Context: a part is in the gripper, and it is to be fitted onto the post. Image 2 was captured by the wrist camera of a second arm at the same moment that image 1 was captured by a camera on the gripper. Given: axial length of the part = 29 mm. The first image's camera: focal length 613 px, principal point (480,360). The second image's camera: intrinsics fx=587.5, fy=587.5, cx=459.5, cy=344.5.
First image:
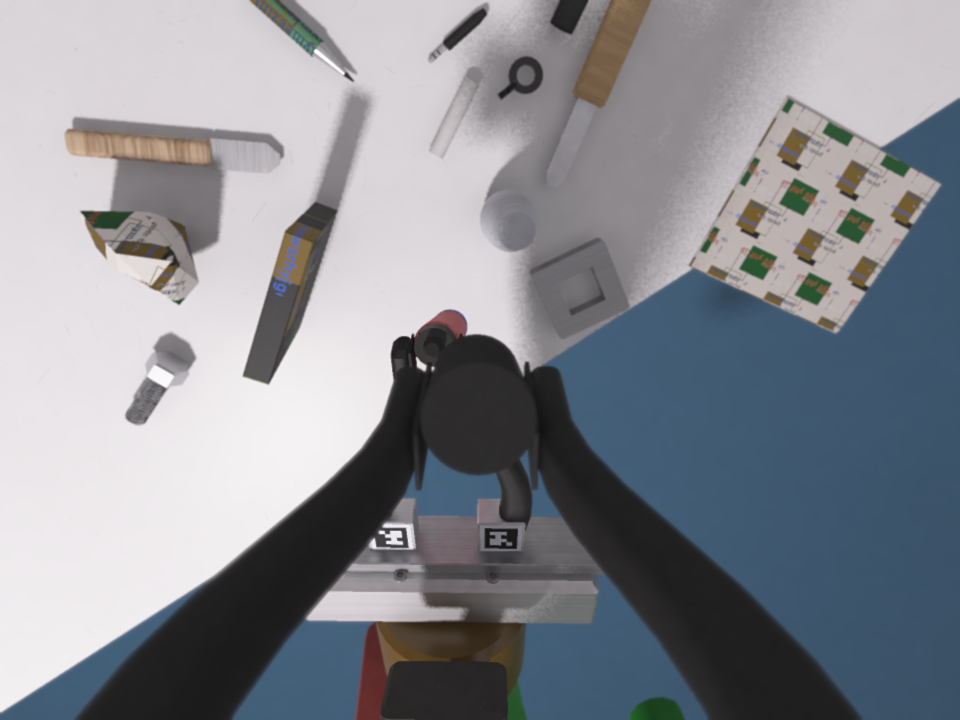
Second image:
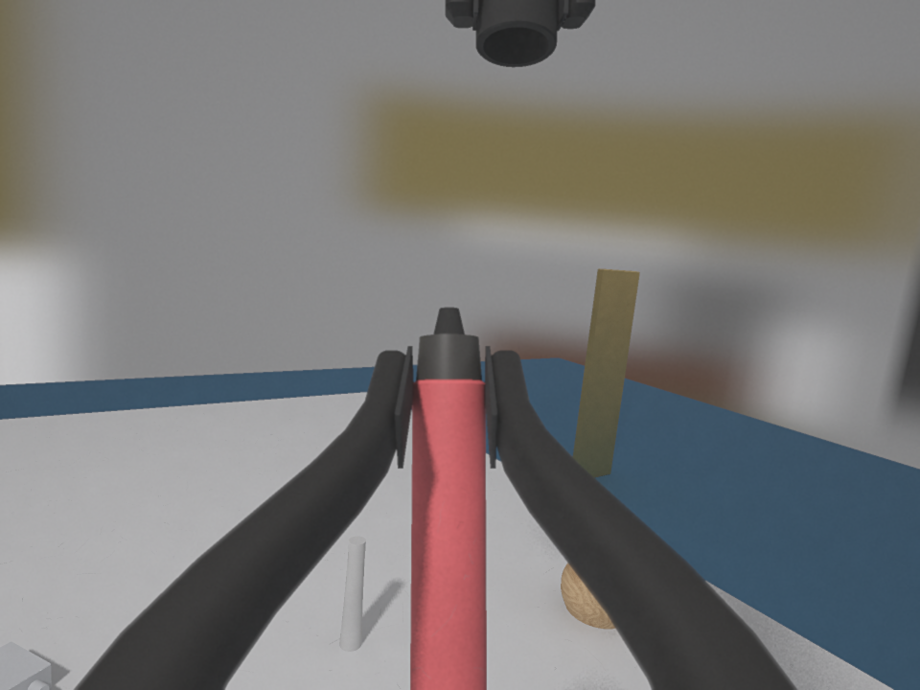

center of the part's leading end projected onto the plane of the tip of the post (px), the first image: (480,345)
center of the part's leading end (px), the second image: (515,46)
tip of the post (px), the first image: (432,349)
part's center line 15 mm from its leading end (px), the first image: (477,395)

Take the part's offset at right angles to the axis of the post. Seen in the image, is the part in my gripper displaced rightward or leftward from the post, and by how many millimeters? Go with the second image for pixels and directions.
Rightward, 12.9 mm
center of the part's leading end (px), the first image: (476,376)
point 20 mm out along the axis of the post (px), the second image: (449,203)
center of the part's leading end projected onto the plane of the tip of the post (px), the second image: (518,309)

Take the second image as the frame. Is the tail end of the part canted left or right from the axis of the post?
right
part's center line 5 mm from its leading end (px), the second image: (516,22)
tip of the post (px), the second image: (449,308)

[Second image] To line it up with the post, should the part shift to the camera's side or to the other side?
the camera's side

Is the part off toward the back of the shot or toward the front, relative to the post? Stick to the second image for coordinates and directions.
Toward the back

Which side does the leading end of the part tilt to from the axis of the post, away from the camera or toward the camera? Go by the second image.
away

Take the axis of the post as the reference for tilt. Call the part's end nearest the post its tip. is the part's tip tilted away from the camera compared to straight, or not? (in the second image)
yes

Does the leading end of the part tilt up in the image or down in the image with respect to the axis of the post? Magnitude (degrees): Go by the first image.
up, 2 deg

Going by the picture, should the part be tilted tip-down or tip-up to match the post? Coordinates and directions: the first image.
tip-down
